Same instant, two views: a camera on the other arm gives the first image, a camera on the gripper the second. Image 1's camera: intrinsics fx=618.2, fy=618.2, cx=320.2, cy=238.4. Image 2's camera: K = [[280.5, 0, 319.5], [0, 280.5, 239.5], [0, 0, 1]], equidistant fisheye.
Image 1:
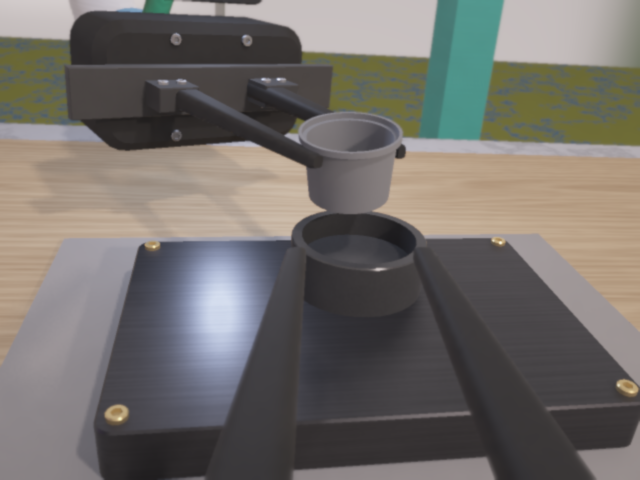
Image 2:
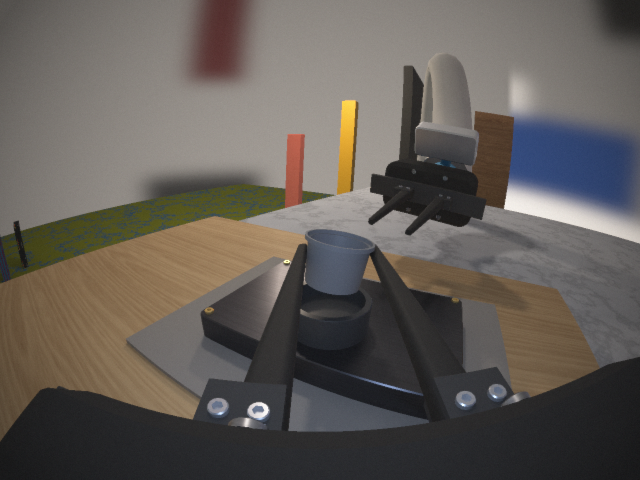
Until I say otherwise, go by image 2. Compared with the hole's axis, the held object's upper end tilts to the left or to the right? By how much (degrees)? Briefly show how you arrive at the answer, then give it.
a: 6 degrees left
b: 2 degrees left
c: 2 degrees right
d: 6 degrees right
Lower end at (332, 282)
20 mm back along its center line: (339, 244)
If it were straight, that would be at (335, 244)
The difference has a component of 4.5 px to the right
At about 2.12 px/mm, that's 4.5 / 2.12 = 2.1 mm
Its upper end leans asin(2.1 / 20) = 6° that way, so its lower end points to the left
Answer: d

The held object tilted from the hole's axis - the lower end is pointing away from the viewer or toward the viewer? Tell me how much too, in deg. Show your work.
If it were straight, the held object would be seen about 63° from end-on
It's seen about 68° from end-on
Its upper end leans 68 - 63 = 5° away from the viewer, so its lower end points toward the viewer
Answer: 5 degrees toward

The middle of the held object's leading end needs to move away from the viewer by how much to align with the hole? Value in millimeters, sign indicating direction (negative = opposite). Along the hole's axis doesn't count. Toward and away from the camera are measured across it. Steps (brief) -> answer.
Image 2: lower end at (332, 282), hole at (329, 297)
Image 1: lower end at (348, 193), hole at (359, 236)
Let g be the gap along the axis, d the offset away from image 2's camera, and s the offset to the right in image 2
s ≈ 0.8 mm
In image 2 it looks 7.4 mm out along the axis: 0.87 g + 0.49 d = 7.4
In image 1 it looks 14.0 mm out along the axis: 0.9 g - 0.36 d - 0.25 s = 14.0
Solving: g = 12.8 mm, d = -7.5 mm
Answer: 7.5
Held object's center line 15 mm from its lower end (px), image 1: (349, 153)
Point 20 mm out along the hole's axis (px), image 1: (364, 181)
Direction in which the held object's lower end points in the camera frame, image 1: [0.00, 0.84, 0.54]
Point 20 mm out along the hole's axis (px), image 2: (332, 263)
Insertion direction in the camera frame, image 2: [-0.05, 0.95, 0.31]
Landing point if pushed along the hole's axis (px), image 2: (330, 304)
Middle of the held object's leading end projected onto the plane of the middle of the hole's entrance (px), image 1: (345, 227)

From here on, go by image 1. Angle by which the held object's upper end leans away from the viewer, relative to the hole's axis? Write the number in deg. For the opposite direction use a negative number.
-7

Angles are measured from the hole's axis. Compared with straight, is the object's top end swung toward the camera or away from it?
The top end is swung toward the camera.
